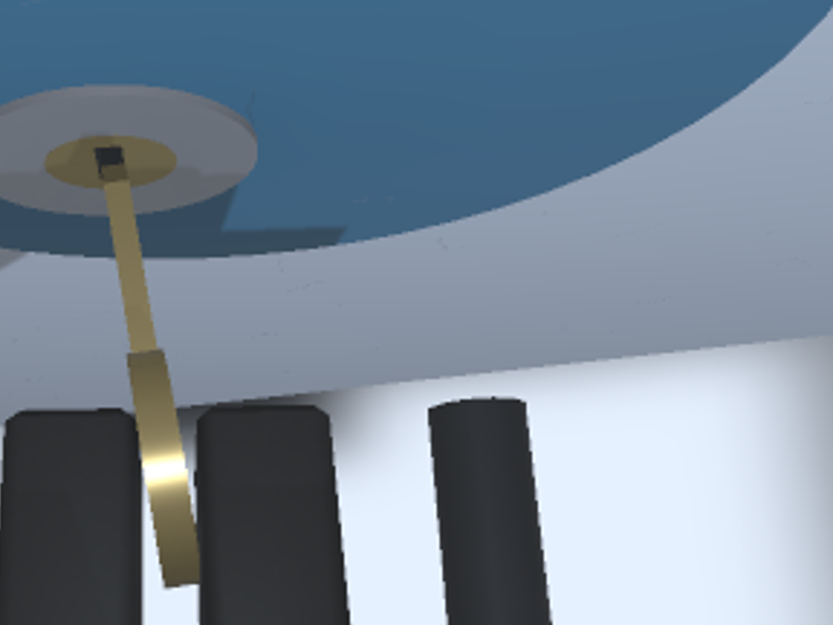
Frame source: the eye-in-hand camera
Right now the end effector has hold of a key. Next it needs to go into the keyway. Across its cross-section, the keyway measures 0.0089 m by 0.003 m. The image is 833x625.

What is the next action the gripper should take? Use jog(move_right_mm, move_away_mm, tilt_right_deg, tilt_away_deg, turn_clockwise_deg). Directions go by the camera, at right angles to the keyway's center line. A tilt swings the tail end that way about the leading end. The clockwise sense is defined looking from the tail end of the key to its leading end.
jog(-0.3, 8.1, -7, 1, -1)
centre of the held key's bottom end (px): (113, 170)
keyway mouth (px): (110, 163)
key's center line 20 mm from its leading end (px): (145, 363)
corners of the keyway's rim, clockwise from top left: (93, 147), (122, 145), (126, 178), (100, 180)
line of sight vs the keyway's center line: 67°
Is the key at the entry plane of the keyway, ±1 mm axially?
no
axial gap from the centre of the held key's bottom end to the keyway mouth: 4.2 mm
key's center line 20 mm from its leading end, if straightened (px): (120, 366)
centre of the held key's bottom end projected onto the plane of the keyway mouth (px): (112, 131)
